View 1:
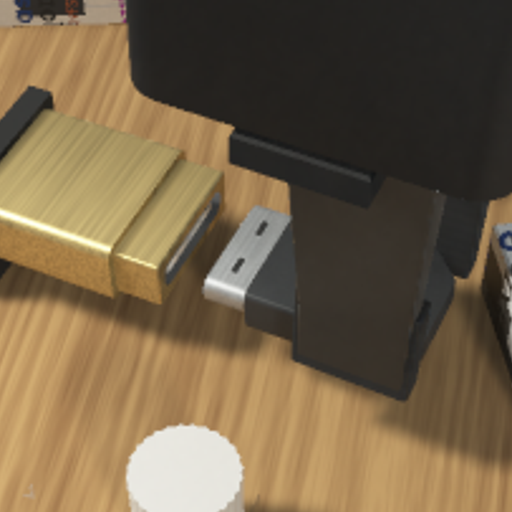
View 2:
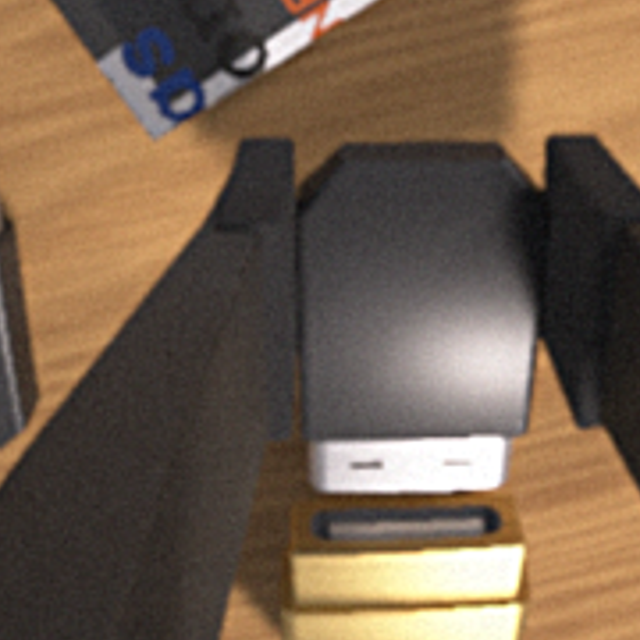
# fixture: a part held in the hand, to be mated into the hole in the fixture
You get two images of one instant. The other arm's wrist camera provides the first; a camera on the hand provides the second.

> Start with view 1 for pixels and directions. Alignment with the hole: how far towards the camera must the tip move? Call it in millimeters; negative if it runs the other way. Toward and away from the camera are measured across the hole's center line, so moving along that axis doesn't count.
0
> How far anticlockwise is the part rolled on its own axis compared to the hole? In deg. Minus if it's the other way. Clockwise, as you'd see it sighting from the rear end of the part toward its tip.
0
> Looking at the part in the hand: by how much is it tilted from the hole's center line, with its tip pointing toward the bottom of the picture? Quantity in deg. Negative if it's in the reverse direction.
0
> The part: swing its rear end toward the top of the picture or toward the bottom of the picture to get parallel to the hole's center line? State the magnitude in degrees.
0°
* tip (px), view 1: (230, 250)
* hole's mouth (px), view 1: (193, 237)
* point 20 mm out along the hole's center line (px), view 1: (274, 264)
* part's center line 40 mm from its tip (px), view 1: (400, 307)
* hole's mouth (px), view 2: (406, 523)
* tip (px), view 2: (409, 475)
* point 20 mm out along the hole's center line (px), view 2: (412, 416)
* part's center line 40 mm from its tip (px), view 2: (421, 218)
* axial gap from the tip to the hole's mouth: 9 mm
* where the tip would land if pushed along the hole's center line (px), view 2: (407, 522)
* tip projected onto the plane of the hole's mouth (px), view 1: (193, 238)
